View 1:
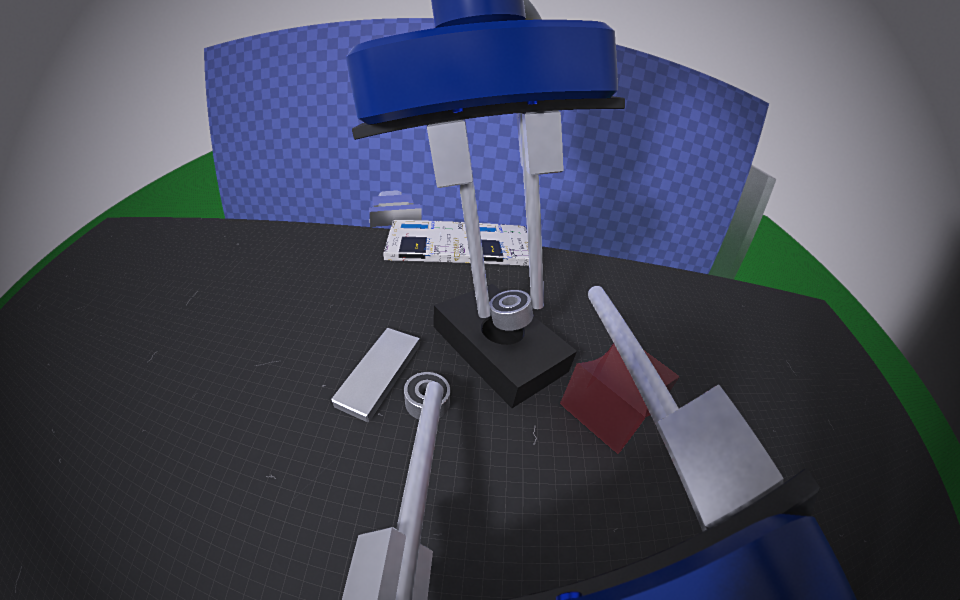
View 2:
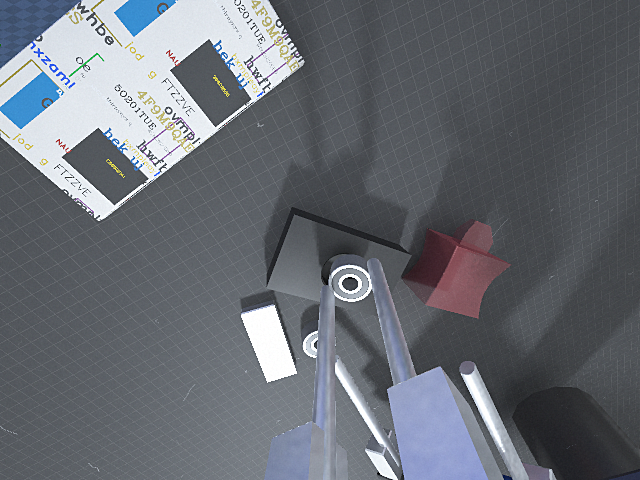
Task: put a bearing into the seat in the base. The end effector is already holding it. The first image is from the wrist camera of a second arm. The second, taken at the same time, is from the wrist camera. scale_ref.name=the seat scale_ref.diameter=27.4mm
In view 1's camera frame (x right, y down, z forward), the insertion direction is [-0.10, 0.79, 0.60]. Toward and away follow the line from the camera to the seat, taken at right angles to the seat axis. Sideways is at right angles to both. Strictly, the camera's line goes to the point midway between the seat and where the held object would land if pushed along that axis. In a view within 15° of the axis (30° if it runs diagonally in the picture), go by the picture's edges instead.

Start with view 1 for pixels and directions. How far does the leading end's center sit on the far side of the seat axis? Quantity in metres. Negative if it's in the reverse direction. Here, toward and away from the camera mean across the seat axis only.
0.0031
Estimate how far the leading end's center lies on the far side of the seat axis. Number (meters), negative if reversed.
0.0031
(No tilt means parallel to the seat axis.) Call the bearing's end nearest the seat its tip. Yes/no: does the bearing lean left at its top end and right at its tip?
yes
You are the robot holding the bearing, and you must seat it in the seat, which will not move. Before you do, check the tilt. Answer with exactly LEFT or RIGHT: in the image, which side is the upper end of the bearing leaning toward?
LEFT
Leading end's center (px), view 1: (512, 317)
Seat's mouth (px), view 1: (503, 329)
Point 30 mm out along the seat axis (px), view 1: (509, 292)
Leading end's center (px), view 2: (351, 272)
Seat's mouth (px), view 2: (342, 273)
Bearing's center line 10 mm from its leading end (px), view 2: (350, 281)
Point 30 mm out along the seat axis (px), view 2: (354, 296)
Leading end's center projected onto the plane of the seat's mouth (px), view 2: (347, 266)
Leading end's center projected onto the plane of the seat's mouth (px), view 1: (510, 327)
